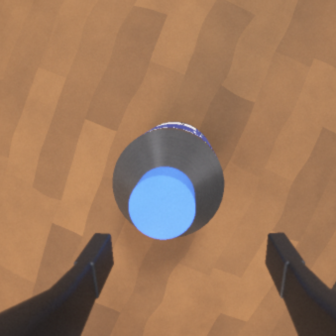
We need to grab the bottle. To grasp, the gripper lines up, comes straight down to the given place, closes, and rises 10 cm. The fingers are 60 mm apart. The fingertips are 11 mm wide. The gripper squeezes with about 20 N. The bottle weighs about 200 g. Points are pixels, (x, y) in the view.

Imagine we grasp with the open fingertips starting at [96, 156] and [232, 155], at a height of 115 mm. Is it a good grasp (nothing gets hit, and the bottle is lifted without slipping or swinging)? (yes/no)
no
